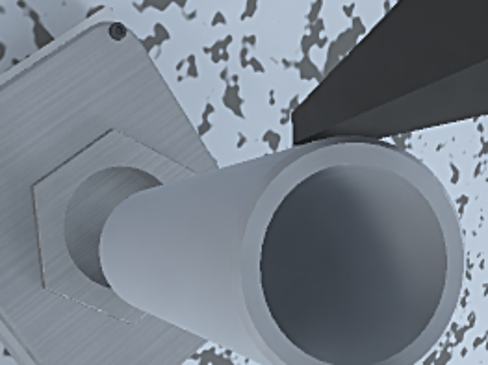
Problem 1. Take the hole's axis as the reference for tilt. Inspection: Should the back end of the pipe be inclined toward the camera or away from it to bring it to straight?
The back end should be inclined 11° away from the camera.
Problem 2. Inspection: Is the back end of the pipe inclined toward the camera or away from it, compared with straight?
The back end is inclined 11° toward the camera.
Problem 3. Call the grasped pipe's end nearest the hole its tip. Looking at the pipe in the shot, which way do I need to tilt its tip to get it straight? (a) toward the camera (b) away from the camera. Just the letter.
a
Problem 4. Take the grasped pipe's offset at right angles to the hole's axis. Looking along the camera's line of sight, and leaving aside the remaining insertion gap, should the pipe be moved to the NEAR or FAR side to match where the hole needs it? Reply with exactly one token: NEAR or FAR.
NEAR
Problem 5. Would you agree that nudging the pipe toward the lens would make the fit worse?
No
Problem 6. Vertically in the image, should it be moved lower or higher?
Higher
